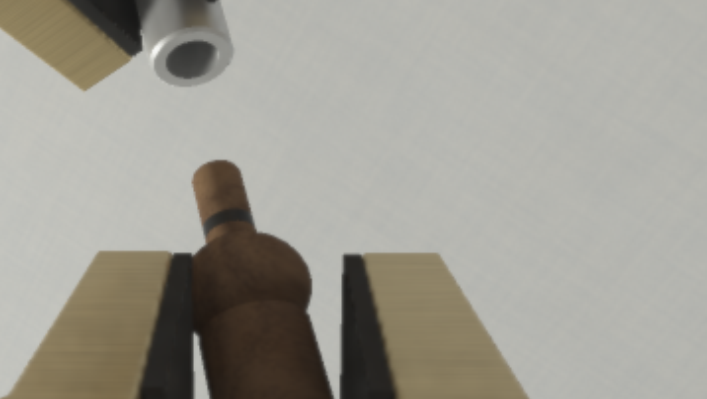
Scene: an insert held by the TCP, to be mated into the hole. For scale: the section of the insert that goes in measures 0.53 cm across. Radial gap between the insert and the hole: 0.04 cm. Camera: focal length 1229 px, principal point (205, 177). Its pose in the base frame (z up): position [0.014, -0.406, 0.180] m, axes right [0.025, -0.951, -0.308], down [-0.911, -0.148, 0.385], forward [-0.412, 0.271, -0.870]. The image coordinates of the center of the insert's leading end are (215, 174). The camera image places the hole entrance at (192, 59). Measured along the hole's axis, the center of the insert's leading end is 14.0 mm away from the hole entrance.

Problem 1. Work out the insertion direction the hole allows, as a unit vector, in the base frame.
[0.46, 0.46, -0.76]
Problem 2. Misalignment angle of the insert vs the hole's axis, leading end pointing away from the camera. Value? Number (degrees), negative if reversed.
0
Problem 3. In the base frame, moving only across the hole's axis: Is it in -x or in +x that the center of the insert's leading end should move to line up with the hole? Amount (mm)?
+x, 2.7 mm
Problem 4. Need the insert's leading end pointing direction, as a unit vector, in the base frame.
[0.46, 0.46, -0.76]
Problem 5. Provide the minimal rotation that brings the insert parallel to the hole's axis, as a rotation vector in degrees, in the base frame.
[0, 0, 0]
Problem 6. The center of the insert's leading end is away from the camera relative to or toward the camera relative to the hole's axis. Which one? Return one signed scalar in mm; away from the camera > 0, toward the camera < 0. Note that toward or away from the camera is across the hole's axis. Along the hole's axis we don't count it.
+3.0
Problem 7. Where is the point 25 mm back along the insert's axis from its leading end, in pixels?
(266, 379)
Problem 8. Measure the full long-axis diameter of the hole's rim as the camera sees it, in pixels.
54 px
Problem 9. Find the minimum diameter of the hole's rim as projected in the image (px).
37 px
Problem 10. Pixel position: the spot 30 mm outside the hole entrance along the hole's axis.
(248, 283)
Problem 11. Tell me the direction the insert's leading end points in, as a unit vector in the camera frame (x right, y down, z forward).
[-0.19, -0.78, 0.60]
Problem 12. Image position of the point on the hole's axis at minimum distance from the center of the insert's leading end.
(216, 156)
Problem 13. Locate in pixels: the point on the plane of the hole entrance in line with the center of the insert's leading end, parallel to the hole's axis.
(191, 78)
